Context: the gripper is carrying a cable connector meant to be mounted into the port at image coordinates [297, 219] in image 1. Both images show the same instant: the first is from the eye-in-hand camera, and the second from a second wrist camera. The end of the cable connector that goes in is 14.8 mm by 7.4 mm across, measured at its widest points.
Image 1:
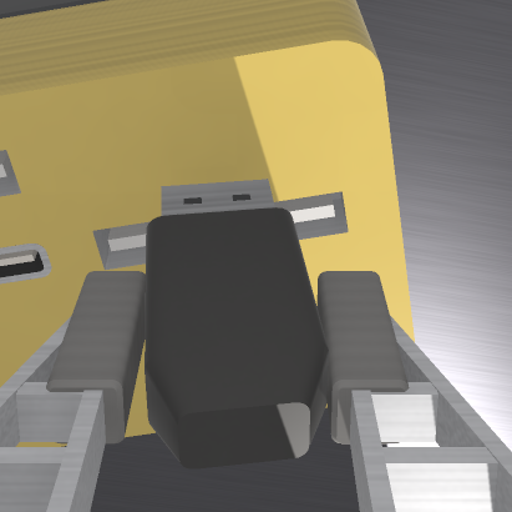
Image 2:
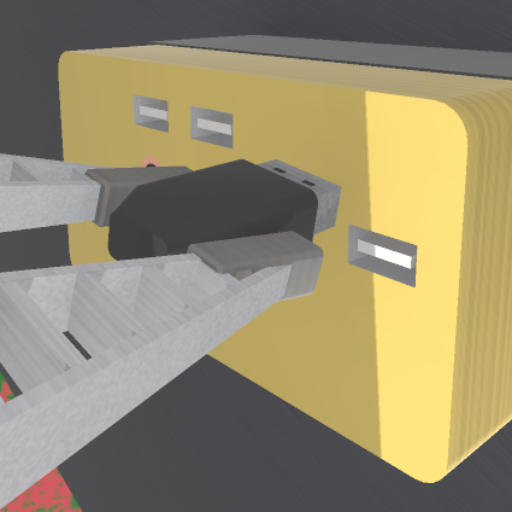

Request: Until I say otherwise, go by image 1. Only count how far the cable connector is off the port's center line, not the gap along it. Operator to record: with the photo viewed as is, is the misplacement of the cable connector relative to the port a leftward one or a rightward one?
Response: Leftward
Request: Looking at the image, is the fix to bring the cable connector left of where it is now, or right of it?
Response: The fix is to bring it right.
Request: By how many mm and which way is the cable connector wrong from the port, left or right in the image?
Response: 11.8 mm left
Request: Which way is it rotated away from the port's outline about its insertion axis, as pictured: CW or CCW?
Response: CW
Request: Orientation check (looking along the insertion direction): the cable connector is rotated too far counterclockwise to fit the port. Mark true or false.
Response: False
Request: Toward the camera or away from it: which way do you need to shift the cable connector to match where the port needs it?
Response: Away
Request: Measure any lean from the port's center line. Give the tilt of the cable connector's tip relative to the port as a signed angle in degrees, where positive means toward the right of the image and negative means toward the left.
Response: -5°
